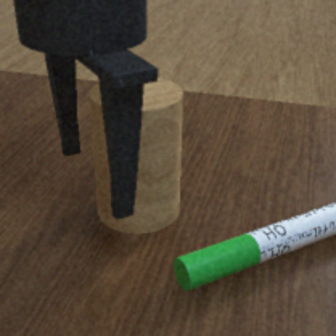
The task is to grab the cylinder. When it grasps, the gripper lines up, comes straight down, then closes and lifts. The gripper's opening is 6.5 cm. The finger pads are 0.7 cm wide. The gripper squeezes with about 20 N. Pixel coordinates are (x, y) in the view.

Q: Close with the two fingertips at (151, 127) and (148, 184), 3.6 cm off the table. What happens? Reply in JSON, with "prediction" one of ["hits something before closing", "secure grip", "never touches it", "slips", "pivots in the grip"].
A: {"prediction": "secure grip"}
